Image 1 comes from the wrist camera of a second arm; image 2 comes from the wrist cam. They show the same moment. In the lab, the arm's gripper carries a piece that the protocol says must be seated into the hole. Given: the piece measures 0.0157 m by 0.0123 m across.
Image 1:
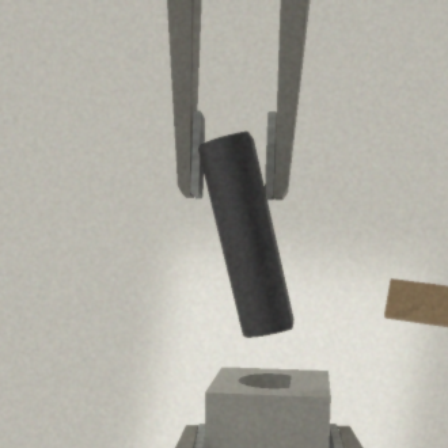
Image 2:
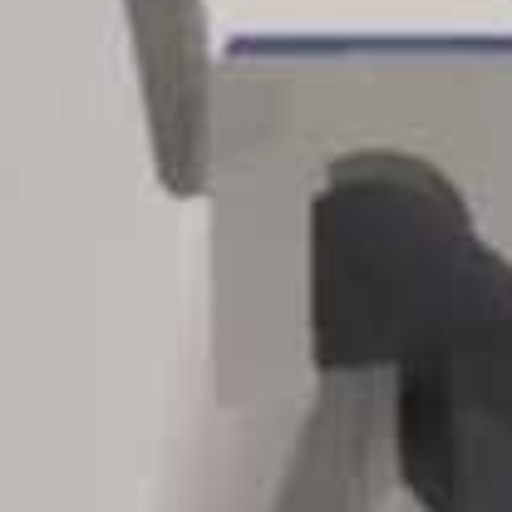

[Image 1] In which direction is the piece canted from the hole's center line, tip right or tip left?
right

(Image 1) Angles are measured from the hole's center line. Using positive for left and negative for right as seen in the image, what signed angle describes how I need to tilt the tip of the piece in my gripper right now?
14°
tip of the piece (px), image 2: (366, 276)

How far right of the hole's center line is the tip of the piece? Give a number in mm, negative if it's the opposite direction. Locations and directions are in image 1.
0.6

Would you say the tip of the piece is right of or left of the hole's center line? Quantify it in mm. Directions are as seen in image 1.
right, 0.6 mm
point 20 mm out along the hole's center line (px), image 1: (273, 297)
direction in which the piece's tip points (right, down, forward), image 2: [-0.30, -0.18, 0.94]
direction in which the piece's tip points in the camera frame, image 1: [0.23, 0.96, 0.19]
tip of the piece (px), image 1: (275, 329)
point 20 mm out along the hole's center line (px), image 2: (372, 304)
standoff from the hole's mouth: 12.6 mm
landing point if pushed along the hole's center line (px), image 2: (370, 239)
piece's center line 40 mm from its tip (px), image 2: (507, 424)
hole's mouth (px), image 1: (271, 380)

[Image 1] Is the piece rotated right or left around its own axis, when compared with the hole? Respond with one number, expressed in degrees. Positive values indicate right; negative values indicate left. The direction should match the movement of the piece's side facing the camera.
0
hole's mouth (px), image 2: (378, 243)
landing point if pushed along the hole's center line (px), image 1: (274, 381)

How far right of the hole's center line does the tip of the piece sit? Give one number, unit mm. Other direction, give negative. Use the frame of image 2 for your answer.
-0.6

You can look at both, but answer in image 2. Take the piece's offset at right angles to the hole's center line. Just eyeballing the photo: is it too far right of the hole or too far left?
It's too far left.

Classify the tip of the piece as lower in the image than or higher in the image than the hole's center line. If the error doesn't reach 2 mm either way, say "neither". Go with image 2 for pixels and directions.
neither
